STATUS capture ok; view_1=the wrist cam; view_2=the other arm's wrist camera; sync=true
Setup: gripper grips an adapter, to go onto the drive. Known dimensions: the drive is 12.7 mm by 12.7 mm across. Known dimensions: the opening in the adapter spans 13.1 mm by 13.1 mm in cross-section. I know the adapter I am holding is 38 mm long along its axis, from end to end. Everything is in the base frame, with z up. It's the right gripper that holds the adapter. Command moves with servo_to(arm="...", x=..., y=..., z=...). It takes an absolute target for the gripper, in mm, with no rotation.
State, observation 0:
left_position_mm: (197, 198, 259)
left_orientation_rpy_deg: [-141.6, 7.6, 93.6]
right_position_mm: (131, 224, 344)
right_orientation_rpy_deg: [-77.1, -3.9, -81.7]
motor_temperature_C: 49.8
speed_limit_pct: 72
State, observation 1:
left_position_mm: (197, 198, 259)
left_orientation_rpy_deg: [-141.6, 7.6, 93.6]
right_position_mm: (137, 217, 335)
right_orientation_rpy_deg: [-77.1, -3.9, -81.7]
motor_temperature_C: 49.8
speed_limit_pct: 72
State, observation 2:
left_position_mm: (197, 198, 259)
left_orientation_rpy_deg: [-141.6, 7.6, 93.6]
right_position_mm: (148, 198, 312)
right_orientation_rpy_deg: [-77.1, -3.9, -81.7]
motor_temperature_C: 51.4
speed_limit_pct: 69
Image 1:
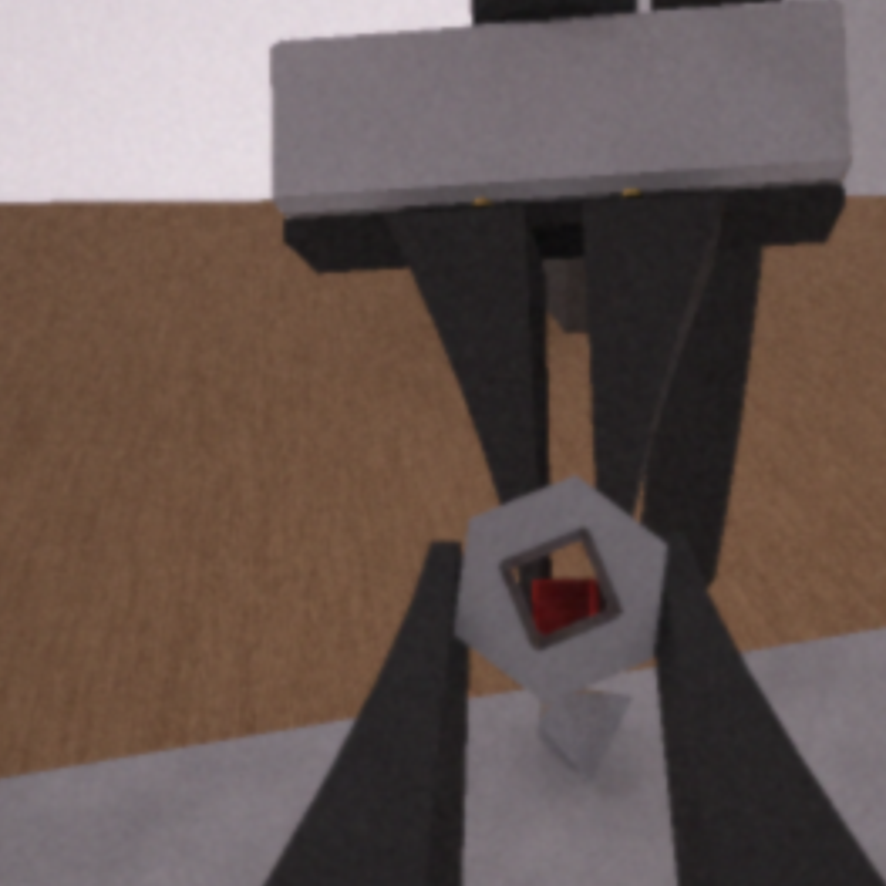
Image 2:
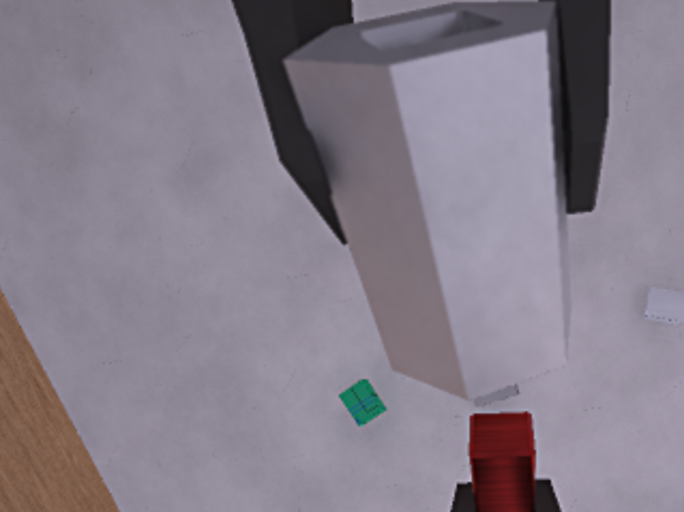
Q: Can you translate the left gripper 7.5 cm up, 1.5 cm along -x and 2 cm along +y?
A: servo_to(arm="left", x=182, y=218, z=334)
